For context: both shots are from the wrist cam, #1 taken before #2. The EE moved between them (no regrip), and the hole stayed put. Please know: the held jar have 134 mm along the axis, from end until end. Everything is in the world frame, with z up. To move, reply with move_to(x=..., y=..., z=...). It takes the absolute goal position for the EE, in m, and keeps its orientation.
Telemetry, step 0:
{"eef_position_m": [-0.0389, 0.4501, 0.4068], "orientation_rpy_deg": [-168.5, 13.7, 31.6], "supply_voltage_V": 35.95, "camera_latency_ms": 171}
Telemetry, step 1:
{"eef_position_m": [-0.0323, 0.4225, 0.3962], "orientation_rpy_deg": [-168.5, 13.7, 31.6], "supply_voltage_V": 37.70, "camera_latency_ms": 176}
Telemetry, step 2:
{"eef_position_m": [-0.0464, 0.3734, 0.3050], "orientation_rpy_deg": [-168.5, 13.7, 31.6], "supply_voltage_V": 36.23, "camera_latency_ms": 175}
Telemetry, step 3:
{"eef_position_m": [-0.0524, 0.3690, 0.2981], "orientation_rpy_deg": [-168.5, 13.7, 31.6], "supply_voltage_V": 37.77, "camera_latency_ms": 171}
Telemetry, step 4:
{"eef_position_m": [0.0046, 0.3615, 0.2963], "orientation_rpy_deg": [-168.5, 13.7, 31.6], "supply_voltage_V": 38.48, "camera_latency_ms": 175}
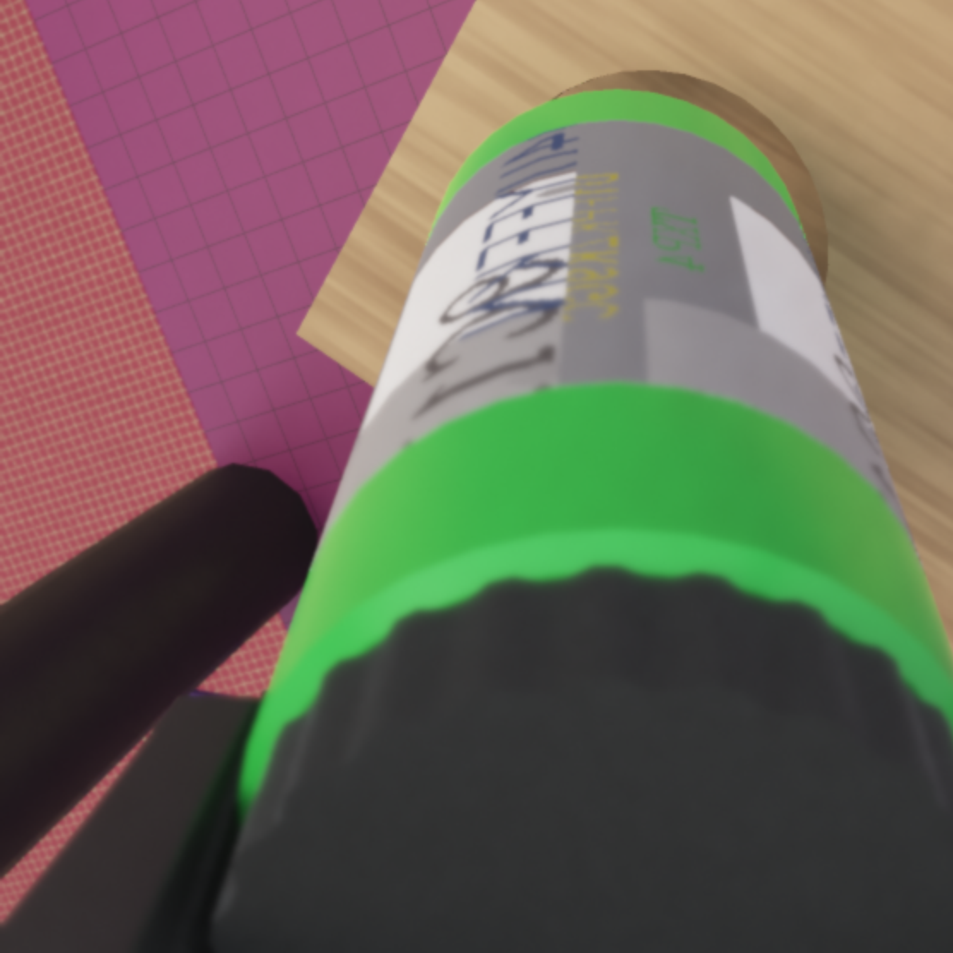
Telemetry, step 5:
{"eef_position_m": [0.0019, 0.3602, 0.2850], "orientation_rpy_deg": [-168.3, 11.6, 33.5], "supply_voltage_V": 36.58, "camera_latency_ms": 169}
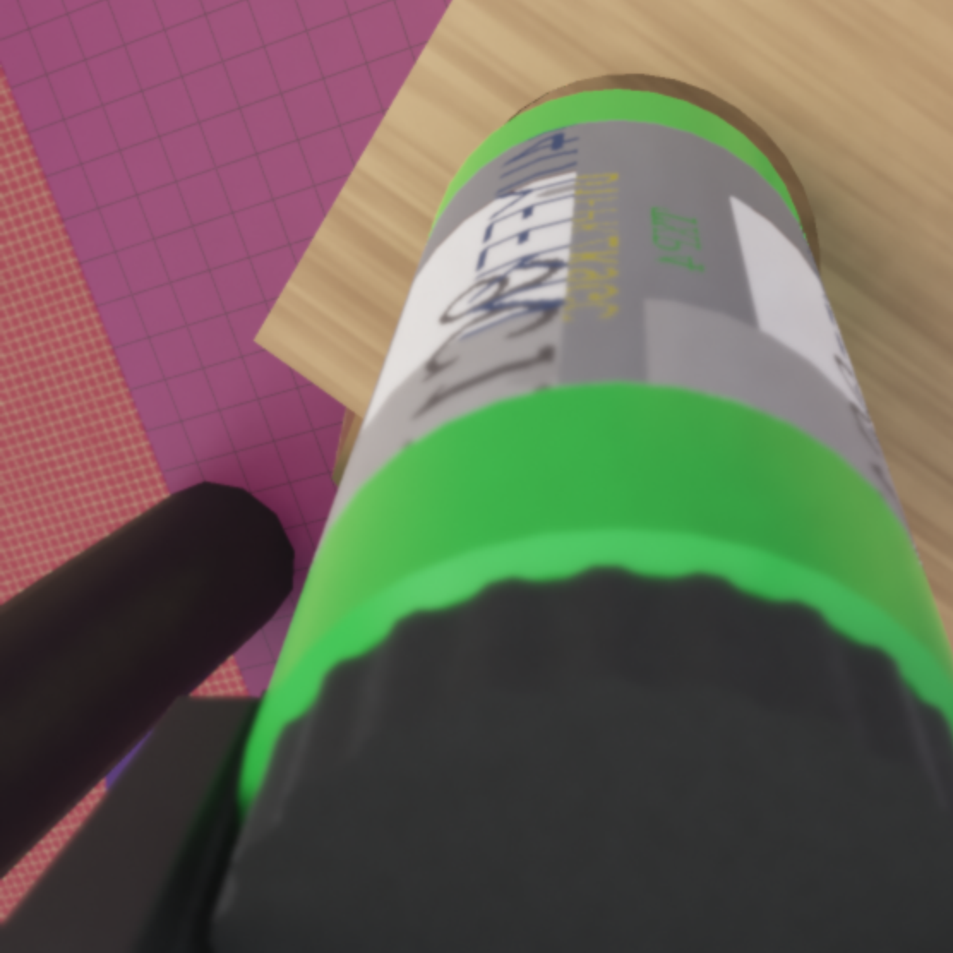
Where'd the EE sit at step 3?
[-0.0524, 0.3690, 0.2981]
